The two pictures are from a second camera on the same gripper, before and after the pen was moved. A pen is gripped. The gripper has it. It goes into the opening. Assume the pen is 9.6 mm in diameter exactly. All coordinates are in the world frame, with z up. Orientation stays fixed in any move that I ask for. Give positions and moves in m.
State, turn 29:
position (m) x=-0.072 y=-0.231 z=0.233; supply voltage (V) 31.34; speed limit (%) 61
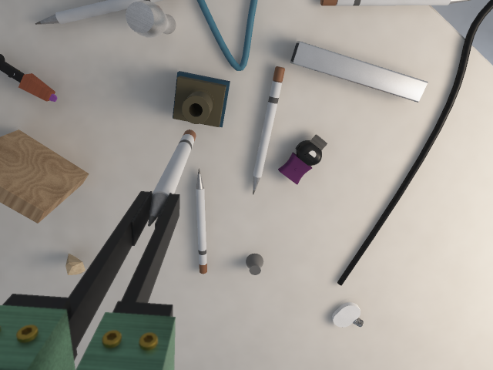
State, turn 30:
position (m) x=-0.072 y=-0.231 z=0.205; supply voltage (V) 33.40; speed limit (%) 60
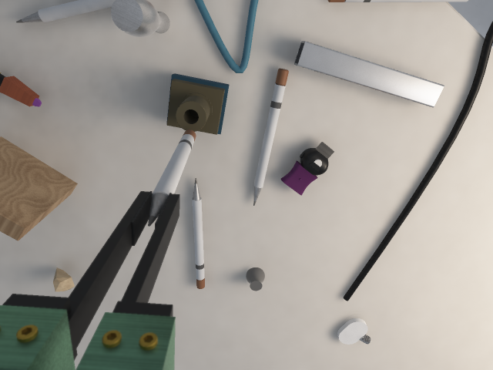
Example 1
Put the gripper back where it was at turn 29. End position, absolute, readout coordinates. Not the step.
x=-0.072 y=-0.231 z=0.233
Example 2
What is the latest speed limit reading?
60%
